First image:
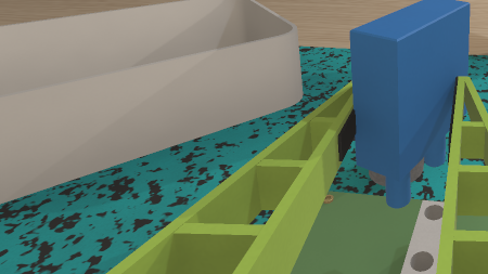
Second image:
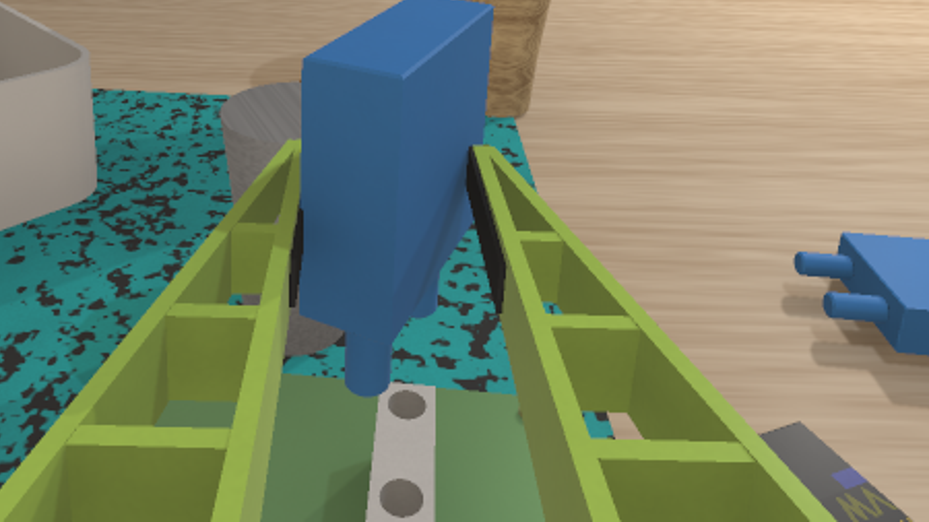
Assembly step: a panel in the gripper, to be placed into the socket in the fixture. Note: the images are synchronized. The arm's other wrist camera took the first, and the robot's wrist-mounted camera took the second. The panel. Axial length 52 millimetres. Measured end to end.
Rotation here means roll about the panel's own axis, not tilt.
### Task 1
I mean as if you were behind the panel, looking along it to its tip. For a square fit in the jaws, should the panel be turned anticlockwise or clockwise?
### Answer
anticlockwise

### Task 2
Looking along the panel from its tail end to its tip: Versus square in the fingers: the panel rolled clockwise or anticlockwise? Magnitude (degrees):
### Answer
clockwise, 25.2°
